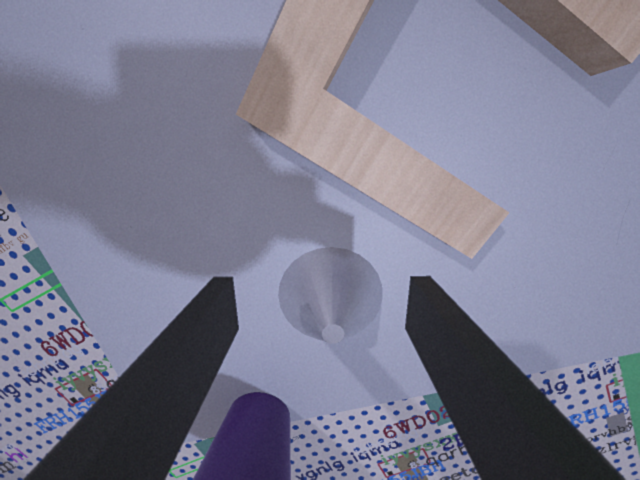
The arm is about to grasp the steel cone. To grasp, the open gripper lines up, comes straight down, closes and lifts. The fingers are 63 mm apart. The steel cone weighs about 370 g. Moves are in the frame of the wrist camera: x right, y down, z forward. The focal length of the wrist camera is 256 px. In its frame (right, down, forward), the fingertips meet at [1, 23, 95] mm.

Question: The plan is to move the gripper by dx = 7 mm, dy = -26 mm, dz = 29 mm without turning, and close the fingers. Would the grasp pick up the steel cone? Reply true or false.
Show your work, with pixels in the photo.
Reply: Open fingertips: [270, 233] and [400, 232]
Their height above the table: 22 mm
Way in: clear.
Between the pads: nothing. They close 20 mm to the side of it.
Answer: false

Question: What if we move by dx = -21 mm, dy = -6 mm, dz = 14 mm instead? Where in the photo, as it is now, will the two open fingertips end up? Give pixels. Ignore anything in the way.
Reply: [198, 279] and [346, 278]

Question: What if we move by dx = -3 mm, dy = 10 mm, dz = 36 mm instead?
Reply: [254, 303] and [377, 303]

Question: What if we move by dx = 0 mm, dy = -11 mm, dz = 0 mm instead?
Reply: [237, 273] and [406, 272]

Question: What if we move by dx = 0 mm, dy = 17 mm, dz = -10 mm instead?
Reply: [227, 360] and [416, 359]

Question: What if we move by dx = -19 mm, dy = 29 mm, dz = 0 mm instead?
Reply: [185, 380] and [354, 379]

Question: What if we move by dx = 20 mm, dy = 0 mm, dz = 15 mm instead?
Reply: [295, 293] and [441, 293]
